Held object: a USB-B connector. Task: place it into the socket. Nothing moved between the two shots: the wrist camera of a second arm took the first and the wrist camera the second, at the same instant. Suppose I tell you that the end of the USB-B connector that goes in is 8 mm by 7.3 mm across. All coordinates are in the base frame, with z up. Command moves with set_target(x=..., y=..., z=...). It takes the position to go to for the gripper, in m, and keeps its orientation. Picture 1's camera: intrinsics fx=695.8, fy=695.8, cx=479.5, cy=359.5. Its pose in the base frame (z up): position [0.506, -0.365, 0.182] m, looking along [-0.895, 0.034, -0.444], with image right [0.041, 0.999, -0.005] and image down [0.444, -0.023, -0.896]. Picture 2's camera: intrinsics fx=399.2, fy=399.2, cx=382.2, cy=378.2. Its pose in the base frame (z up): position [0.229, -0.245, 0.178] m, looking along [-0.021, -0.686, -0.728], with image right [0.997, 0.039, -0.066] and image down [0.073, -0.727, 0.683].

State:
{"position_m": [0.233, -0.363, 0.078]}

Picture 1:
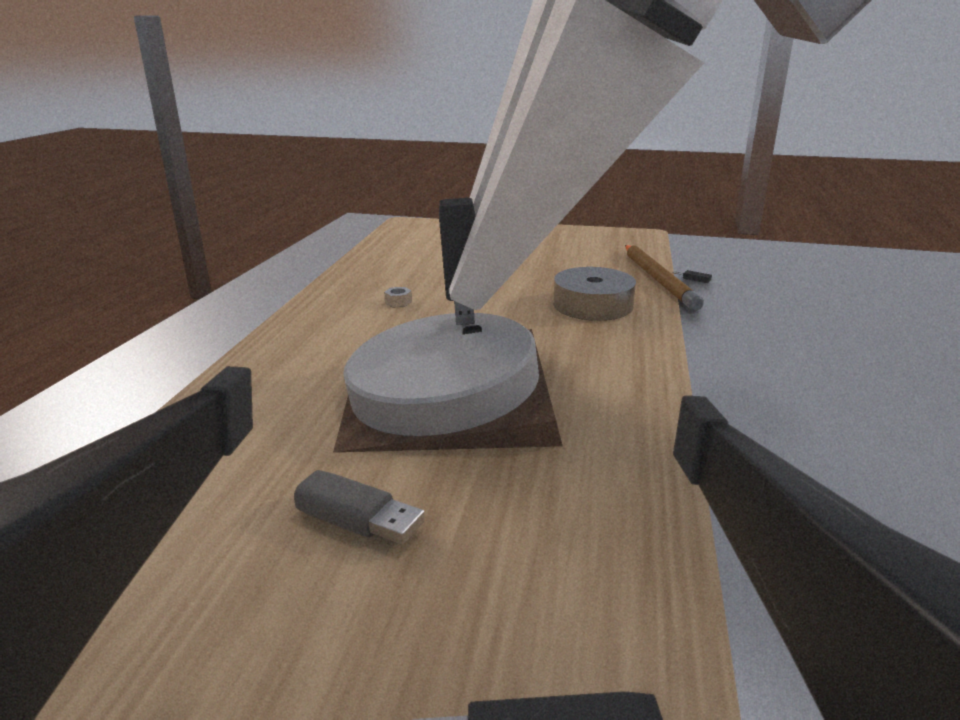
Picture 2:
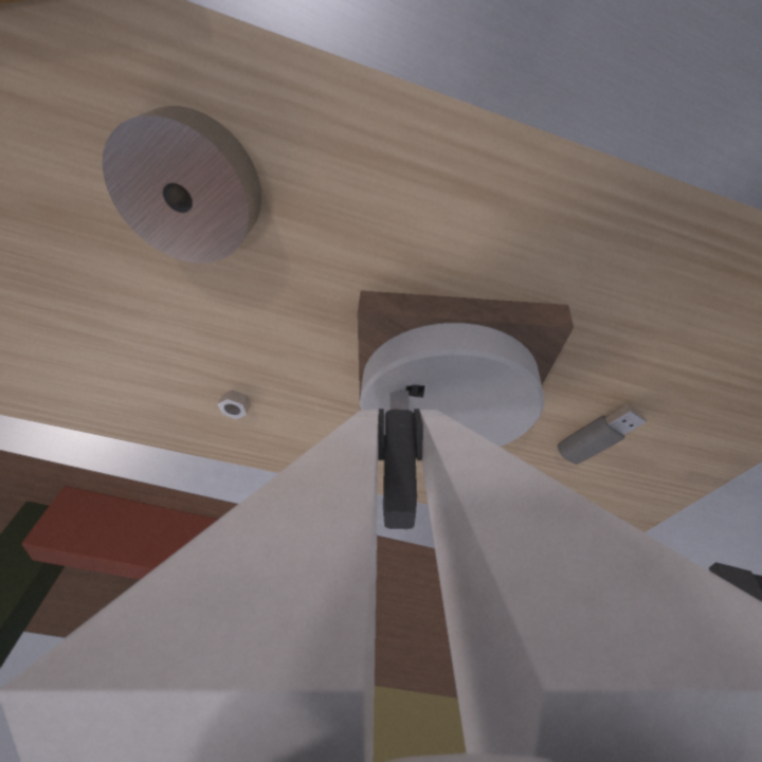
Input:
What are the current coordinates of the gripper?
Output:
[0.233, -0.363, 0.078]
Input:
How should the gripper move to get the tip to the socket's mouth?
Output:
set_target(x=0.239, y=-0.360, z=0.077)
